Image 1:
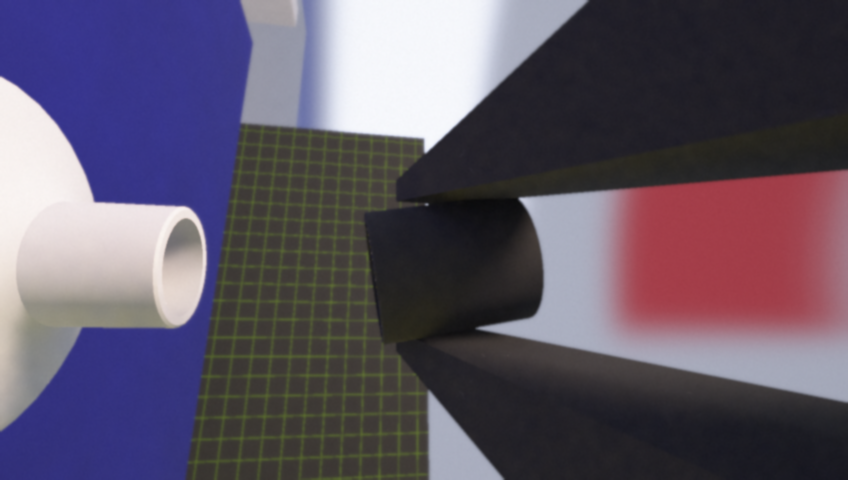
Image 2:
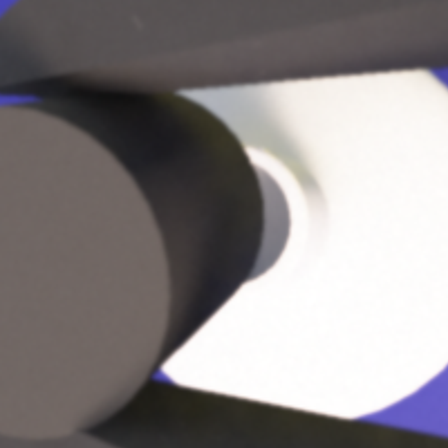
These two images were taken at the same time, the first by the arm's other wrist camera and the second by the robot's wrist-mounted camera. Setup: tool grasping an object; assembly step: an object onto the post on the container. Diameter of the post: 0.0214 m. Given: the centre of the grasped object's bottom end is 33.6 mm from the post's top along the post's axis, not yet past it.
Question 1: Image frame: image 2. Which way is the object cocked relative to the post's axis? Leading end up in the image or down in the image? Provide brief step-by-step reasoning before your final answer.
Leading end at [141, 210]
20 mm back along its center line: [57, 251]
If it were straight, that would be at [58, 207]
The difference has a component of 43.5 px down in the image
At about 12.09 px/mm, that's 43.5 / 12.09 = 3.6 mm
Its back end leans asin(3.6 / 20) = 10° that way, so its leading end points up in the image
Answer: up

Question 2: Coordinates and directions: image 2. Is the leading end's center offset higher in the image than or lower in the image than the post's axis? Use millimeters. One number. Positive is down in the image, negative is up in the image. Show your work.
Leading end at [141, 210], post at [225, 221]
Gap along the axis ≈ 33.6 mm
Pushed straight on, it lands at [226, 213]
Its miss has a component of 8.0 px up in the image
Scale that way ≈ 7.45 px/mm
Offset = 8.0 / 7.45 = 1.1 mm
Answer: -1.1

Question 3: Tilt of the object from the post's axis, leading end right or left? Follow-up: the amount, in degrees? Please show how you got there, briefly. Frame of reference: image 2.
Leading end at [141, 210]
20 mm back along its center line: [57, 251]
If it were straight, that would be at [58, 207]
The difference has a component of 2.2 px left
At about 10.94 px/mm, that's 2.2 / 10.94 = 0.2 mm
Its back end leans asin(0.2 / 20) = 1° that way, so its leading end points right
Answer: right, 1°

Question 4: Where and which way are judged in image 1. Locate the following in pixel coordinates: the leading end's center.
[373, 278]

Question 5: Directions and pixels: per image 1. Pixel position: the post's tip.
[184, 266]

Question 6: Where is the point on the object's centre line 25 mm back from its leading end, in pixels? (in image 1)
[496, 258]

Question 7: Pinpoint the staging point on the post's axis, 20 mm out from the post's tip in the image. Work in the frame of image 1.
[300, 270]

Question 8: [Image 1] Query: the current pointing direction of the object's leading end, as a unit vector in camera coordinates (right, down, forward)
[-0.98, 0.14, -0.16]

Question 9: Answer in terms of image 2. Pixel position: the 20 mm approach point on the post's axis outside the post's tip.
[180, 221]

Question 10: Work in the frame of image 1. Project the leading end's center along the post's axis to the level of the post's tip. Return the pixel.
[184, 272]

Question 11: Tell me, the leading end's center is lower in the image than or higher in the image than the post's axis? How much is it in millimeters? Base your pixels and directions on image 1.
lower, 1.1 mm
